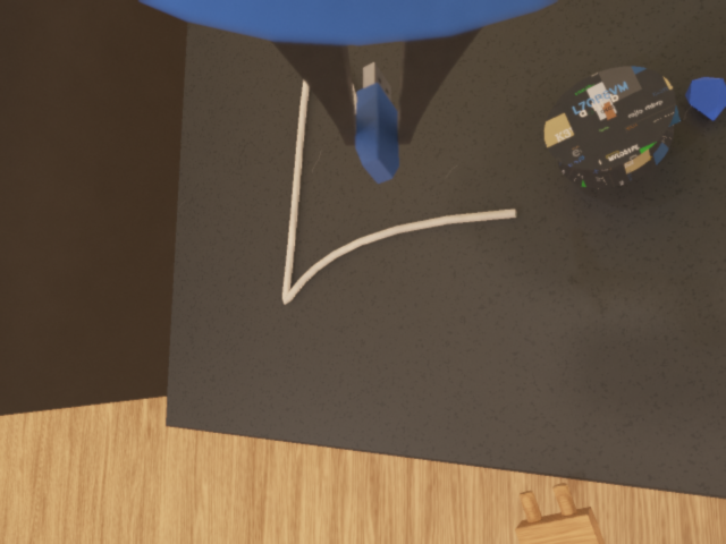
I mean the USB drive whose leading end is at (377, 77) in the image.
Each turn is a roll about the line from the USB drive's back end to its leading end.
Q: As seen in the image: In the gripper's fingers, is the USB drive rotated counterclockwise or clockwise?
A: counterclockwise
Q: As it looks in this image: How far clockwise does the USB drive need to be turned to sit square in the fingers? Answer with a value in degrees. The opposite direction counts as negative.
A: 28
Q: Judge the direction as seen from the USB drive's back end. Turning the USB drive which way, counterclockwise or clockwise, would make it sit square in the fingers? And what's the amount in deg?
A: clockwise, 28°
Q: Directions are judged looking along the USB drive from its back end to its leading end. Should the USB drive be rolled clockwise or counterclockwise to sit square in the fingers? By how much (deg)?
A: clockwise, 28°
